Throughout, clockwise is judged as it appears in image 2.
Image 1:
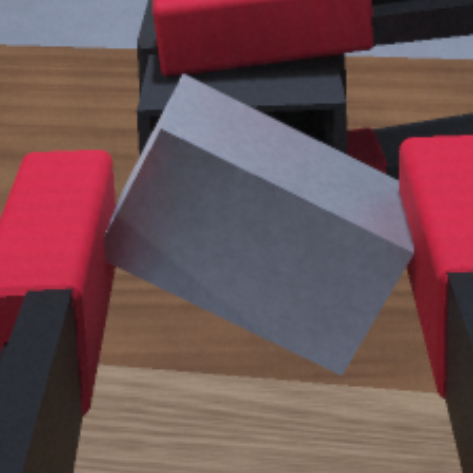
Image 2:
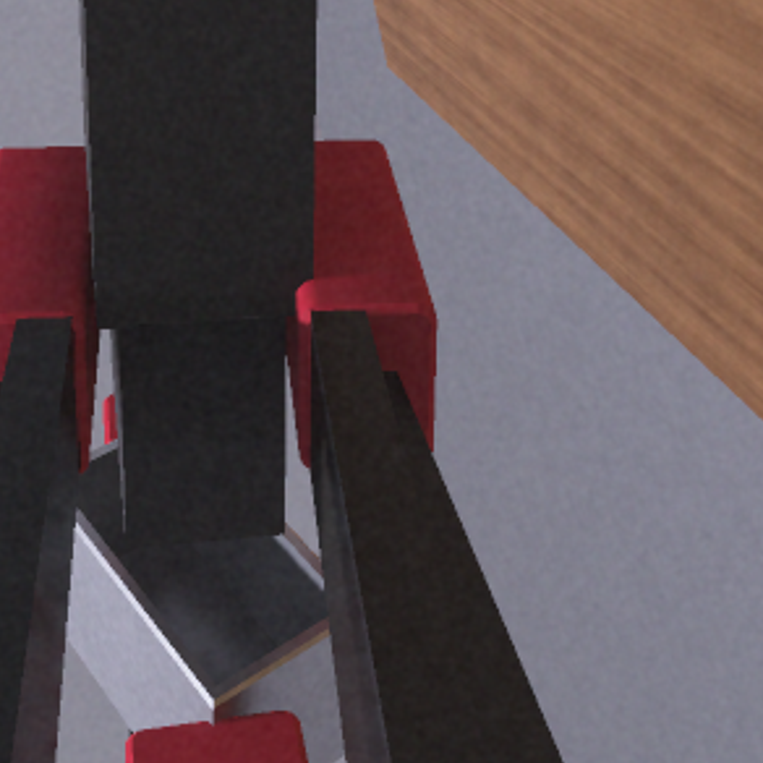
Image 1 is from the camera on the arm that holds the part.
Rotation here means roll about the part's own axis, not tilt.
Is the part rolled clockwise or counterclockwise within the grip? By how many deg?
28 deg counterclockwise
